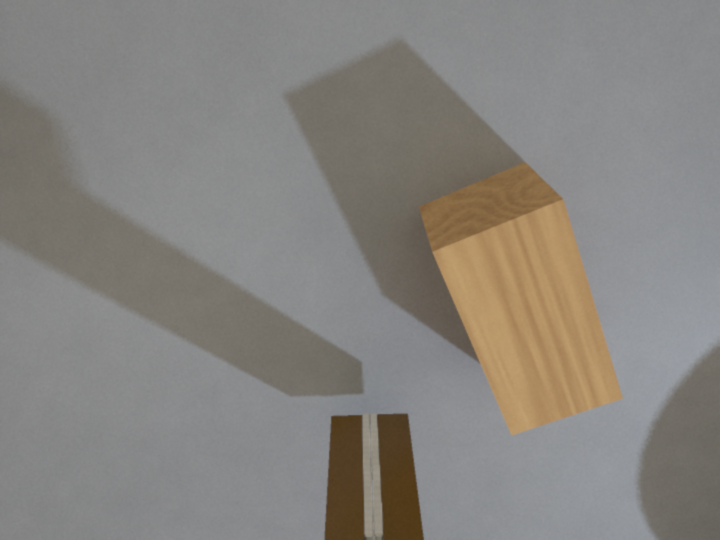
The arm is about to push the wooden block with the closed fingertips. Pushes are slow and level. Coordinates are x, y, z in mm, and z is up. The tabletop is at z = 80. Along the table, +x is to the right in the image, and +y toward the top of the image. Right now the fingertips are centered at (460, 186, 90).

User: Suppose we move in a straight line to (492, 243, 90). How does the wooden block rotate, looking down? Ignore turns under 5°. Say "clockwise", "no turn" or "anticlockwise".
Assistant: clockwise

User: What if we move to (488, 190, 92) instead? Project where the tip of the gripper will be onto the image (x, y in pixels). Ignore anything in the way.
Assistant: (467, 420)
